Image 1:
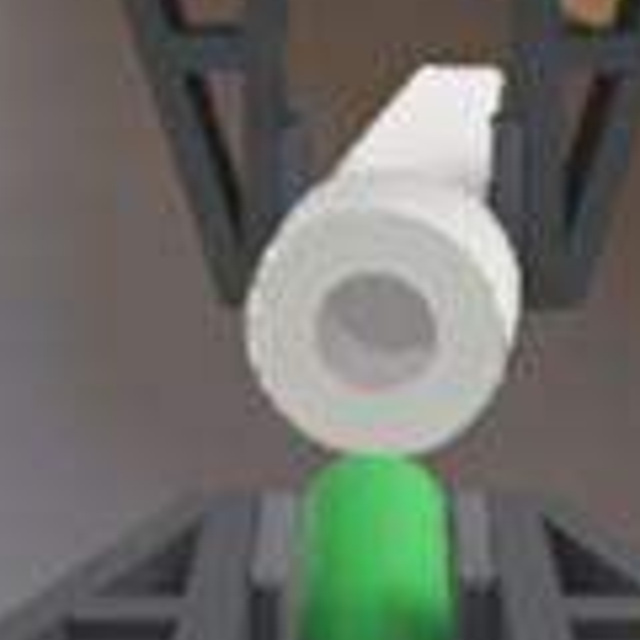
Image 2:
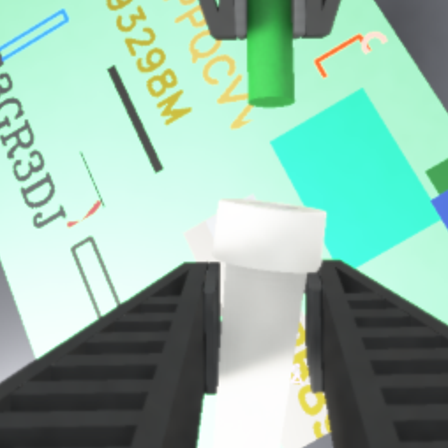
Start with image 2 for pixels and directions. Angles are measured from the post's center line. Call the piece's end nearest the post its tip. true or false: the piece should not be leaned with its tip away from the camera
false
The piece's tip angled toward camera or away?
toward
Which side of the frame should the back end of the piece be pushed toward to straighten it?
Right
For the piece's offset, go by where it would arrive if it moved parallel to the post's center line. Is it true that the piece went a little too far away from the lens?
No
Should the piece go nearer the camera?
No
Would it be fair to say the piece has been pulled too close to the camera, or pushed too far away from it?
pulled
